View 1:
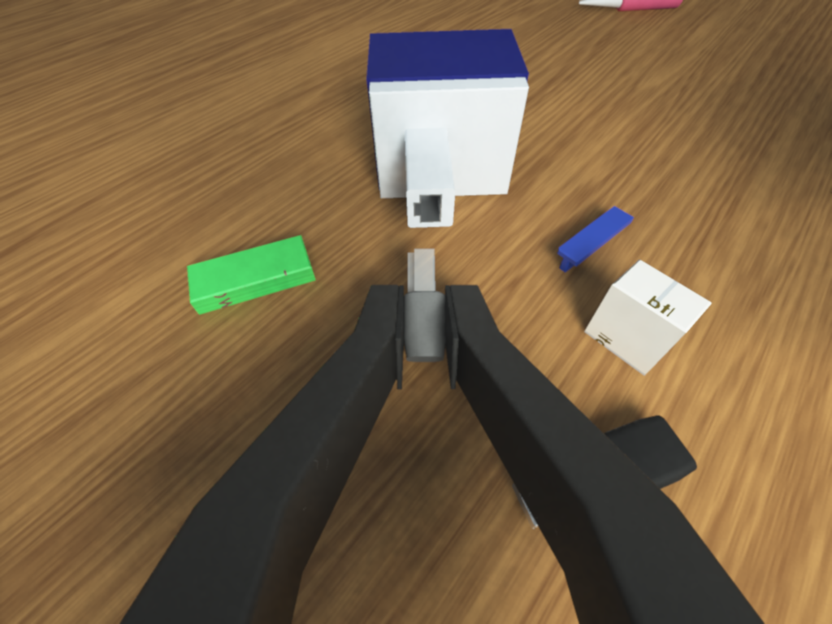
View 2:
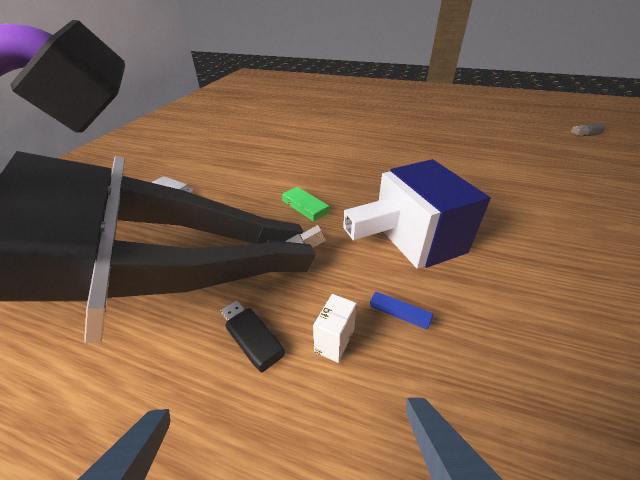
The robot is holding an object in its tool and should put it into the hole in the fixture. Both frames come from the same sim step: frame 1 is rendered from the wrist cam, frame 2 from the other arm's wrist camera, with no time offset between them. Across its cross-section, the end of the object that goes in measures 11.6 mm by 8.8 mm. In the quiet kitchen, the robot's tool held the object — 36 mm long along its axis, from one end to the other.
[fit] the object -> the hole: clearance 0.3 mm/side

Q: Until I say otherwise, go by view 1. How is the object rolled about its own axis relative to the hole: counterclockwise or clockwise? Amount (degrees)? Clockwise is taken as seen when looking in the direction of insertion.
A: clockwise, 1°
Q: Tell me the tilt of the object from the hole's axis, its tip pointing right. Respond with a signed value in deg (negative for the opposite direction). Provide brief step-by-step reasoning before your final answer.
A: Tip at (423,255)
30 mm back along its center line: (424,341)
If it were straight, that would be at (428,328)
The difference has a component of 4.8 px left
At about 3.2 px/mm, that's 4.8 / 3.2 = 1.5 mm
Its back end leans asin(1.5 / 30) = 3° that way, so its tip points right
=> 3
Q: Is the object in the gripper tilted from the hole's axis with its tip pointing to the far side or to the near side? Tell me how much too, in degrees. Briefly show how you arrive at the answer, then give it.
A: If it were straight, the object would be seen about 47° from end-on
It's seen about 67° from end-on
Its back end leans 67 - 47 = 20° to the far side, so its tip points to the near side
=> near side, 20°
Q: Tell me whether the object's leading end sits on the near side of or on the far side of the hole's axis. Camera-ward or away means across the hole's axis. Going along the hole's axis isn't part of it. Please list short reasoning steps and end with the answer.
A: View 1: tip at (423,255), hole at (430,208)
View 2: tip at (322,232), hole at (348,225)
Let g be the gap along the axis, d the offset away from view 1's camera, and s the offset to the right in view 1
s ≈ -3.4 mm
In view 1 it looks 15.1 mm out along the axis: 0.65 g + 0.76 d + 0.01 s = 15.1
In view 2 it looks 20.2 mm out along the axis: 0.92 g + 0.24 d - 0.3 s = 20.2
Solving: g = 20.1 mm, d = 2.7 mm
=> far side
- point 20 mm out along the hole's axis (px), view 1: (433,248)
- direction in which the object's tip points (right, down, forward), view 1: [0.00, -0.96, 0.26]
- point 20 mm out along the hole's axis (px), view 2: (324,232)
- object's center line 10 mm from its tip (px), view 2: (310,239)
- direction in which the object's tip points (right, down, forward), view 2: [0.87, -0.49, 0.03]
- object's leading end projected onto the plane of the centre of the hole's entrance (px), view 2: (346,225)
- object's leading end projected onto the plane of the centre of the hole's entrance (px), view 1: (421,215)
